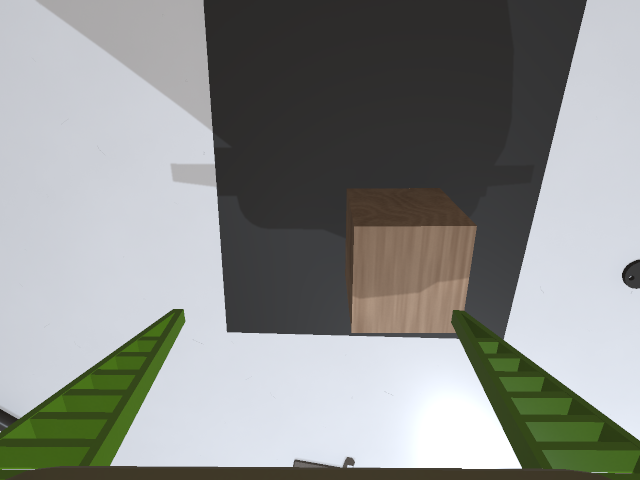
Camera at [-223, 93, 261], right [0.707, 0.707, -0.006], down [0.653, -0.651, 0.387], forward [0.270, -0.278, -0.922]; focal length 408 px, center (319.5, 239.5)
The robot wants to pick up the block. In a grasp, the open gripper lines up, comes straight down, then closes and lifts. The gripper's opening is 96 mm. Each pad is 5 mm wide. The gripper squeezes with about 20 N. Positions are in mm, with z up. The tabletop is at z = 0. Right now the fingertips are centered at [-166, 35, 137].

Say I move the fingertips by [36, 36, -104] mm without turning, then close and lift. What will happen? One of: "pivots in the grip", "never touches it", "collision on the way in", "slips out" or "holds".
holds

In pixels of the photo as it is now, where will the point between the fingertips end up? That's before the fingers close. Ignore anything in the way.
[405, 218]

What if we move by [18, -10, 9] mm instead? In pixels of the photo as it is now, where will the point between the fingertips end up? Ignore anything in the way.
[333, 376]

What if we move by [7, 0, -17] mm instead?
[331, 302]
